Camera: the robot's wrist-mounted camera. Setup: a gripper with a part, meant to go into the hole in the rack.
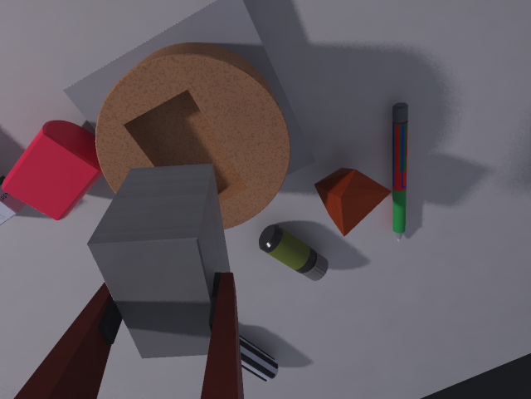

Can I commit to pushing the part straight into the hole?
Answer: Not yet. Swing the part's tail end 3° right and 5° to the near side, pivoting on its leading end. Roll it 23° counterclockwise, as seen from its tail end. Shift the part 3 mm left and 3 mm to the near side. Then push it straight in.

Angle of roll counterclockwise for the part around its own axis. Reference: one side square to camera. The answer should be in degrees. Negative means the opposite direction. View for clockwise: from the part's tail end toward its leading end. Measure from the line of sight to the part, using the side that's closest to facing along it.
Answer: 21

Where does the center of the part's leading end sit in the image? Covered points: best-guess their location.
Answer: (186, 224)

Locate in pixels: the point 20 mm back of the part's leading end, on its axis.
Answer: (175, 265)

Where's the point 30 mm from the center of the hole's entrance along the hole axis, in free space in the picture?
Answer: (183, 191)

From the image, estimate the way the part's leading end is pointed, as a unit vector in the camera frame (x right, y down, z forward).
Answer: [-0.03, -0.58, 0.82]

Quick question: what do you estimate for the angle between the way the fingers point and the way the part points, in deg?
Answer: 0°

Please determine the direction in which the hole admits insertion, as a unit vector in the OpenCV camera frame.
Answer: [-0.10, -0.51, 0.85]

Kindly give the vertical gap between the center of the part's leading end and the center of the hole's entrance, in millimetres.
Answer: 47 mm

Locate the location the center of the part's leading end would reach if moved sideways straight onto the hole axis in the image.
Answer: (178, 215)

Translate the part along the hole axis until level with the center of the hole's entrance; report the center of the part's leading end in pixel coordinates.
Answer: (195, 166)
